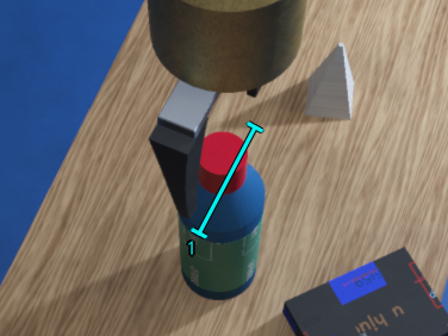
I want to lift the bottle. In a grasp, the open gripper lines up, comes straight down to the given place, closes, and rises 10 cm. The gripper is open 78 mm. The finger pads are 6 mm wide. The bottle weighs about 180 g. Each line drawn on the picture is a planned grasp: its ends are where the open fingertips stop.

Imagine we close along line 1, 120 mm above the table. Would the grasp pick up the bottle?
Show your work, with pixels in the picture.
Open fingertips: (199, 233) and (255, 127)
Way in: clear.
The fingers overlap it by 26 mm from their tips.
Width at the pads: 30 mm
Once gripped, the pads press on it about 30° from head-on.
Weight: about 180 g
Center of mass: (220, 224), 4 mm horizontally from the middle of where it's gripped
The pads can hold that.
Answer: Yes
